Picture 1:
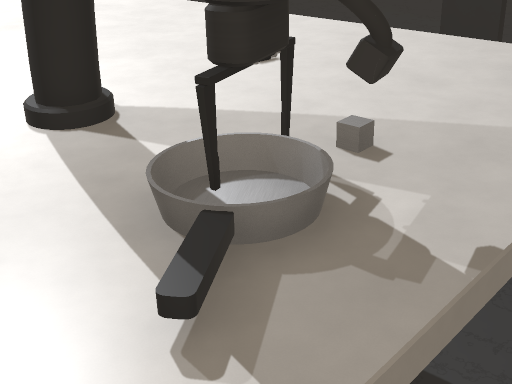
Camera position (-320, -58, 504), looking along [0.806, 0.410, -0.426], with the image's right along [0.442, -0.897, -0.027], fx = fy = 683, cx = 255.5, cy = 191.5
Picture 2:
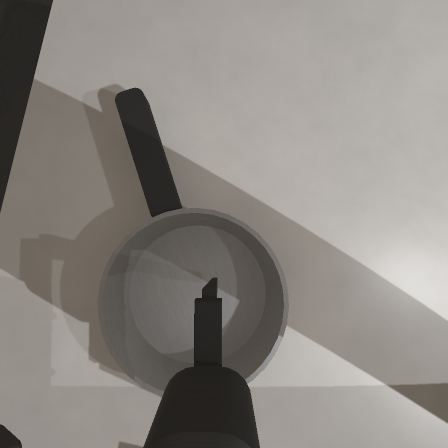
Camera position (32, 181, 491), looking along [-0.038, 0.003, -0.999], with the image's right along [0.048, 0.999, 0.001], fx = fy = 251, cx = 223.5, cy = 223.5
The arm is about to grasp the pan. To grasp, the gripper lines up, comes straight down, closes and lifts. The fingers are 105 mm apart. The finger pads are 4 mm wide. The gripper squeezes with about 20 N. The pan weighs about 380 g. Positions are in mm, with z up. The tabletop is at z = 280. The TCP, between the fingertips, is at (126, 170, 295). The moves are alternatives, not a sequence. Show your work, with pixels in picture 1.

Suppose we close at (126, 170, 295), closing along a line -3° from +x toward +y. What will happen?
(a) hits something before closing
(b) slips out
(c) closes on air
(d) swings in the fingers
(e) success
Open fingertips: (218, 187) and (283, 140)
Their height above the table: 15 mm
Way in: clear.
The fingers overlap it by 18 mm from their tips.
Width at the pads: 8 mm
Once gripped, the pads press on it about 15° from head-on.
Weight: about 380 g
Center of mass: (238, 196), 71 mm horizontally from the middle of where it's gripped
That's more twist than the pads can resist.
Answer: d

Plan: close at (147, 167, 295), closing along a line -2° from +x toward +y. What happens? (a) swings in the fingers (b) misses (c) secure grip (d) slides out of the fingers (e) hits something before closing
Open fingertips: (236, 176) and (295, 132)
Their height above the table: 15 mm
Way in: clear.
The fingers overlap it by 17 mm from their tips.
Width at the pads: 8 mm
Once gripped, the pads press on it about 10° from head-on.
Weight: about 380 g
Center of mass: (238, 196), 72 mm horizontally from the middle of where it's gripped
That's more twist than the pads can resist.
Answer: a
